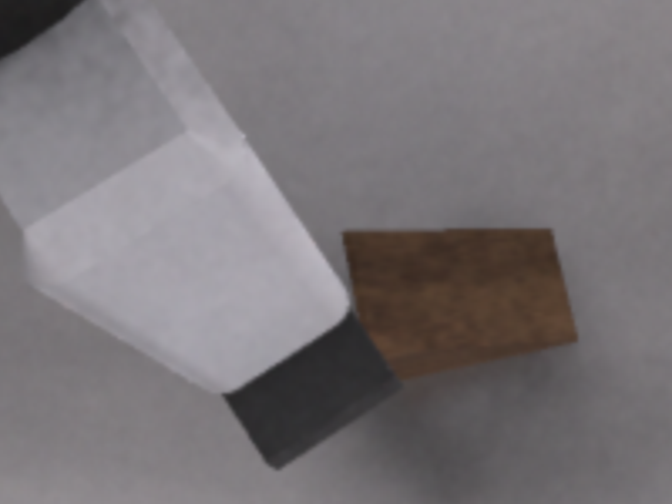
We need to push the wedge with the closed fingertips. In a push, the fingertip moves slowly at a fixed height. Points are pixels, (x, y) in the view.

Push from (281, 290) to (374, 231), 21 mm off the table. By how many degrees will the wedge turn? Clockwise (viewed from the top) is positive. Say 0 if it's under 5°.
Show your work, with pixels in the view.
In the view, it goes mostly right.
The center of mass is at (441, 301). Projected to the push's height, it's at (434, 283).
The push's line passes above the center of mass.
Pushing right, above the center of mass, turns it clockwise.
Answer: 25
